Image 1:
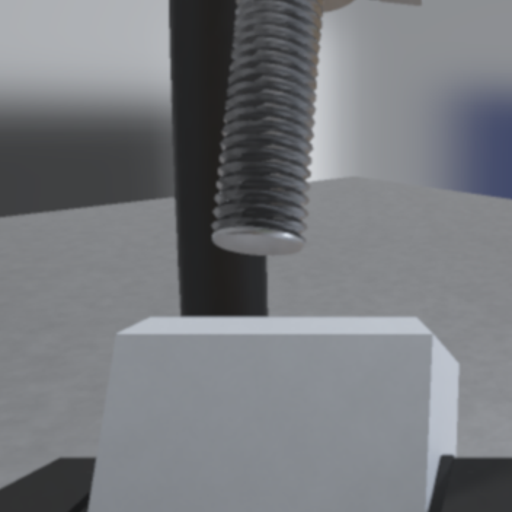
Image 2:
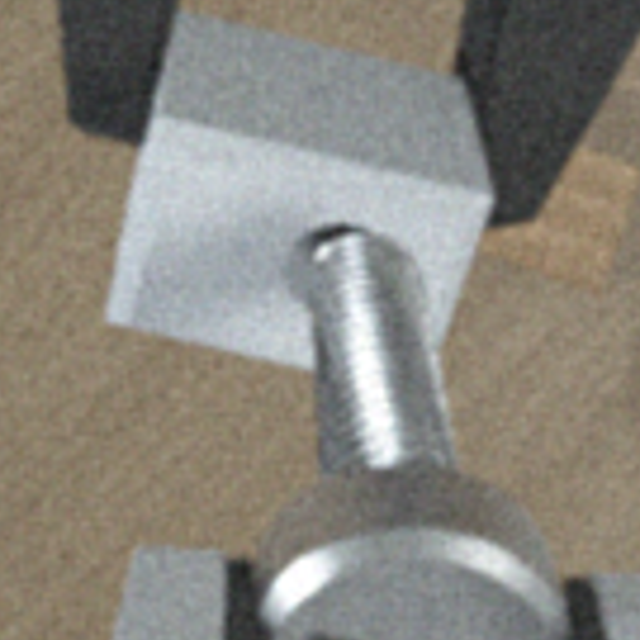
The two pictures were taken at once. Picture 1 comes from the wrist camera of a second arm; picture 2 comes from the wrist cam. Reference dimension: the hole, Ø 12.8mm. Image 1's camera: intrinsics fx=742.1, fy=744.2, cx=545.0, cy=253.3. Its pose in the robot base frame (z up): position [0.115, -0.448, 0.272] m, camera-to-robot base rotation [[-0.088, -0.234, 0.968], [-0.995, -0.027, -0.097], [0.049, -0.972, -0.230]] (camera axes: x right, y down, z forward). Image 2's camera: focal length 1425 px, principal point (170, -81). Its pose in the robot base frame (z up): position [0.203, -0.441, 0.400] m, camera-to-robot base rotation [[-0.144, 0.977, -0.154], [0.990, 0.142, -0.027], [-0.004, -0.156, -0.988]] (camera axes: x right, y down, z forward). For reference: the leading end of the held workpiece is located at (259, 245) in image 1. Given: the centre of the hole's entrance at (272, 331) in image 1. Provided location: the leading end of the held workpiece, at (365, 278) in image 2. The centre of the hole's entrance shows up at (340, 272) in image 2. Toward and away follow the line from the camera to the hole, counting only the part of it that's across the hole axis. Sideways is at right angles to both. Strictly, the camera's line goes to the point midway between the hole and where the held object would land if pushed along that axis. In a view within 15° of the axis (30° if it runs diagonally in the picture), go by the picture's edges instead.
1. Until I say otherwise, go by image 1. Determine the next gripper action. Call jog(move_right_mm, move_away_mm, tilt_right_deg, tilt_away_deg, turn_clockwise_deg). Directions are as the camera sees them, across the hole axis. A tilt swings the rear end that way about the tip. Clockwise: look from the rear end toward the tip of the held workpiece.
jog(2.8, 6.0, 1, 1, 0)
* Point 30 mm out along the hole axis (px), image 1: (292, 130)
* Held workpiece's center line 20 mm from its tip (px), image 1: (271, 106)
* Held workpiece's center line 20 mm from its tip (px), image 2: (380, 402)
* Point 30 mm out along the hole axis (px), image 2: (352, 459)
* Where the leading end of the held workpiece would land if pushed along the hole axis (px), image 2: (360, 224)
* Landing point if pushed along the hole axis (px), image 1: (250, 322)

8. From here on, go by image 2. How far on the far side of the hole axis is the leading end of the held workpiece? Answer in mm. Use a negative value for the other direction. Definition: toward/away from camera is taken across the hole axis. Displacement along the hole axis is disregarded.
-6.0

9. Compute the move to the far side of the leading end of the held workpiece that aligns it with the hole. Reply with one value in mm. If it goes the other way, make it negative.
6.0
